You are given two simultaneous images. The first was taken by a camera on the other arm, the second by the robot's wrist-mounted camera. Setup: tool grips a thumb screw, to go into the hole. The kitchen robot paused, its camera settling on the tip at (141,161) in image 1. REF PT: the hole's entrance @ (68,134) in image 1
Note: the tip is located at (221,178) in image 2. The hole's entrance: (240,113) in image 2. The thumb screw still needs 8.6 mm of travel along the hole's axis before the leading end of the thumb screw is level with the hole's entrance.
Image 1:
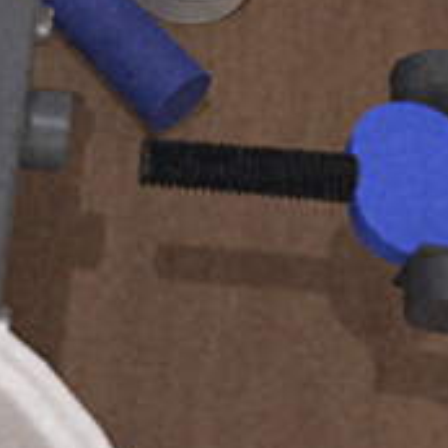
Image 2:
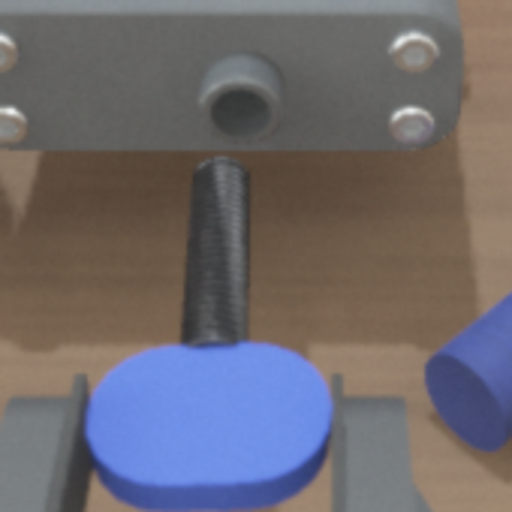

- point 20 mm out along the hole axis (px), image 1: (246,156)
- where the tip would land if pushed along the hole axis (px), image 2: (227,124)
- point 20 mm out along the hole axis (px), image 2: (228,249)
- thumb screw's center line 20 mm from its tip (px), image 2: (214,330)
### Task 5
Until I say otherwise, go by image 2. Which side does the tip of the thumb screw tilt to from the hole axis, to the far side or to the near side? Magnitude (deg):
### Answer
far side, 1 deg
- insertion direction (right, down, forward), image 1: [-0.99, -0.12, 0.04]
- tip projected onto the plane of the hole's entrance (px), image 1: (66,151)
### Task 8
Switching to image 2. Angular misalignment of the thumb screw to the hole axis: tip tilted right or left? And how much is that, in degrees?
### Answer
left, 2 deg
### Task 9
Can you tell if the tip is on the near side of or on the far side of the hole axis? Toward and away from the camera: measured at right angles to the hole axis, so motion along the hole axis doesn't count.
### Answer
far side
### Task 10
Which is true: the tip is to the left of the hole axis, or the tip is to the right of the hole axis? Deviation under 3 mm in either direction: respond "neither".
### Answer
neither
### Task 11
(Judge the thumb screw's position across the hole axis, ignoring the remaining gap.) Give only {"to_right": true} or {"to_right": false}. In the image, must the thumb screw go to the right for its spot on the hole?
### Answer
{"to_right": true}
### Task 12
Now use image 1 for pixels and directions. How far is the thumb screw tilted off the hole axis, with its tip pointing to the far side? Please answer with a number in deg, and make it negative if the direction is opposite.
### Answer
-1
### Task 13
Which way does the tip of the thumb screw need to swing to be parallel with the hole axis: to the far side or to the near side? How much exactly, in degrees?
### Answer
far side, 1 deg
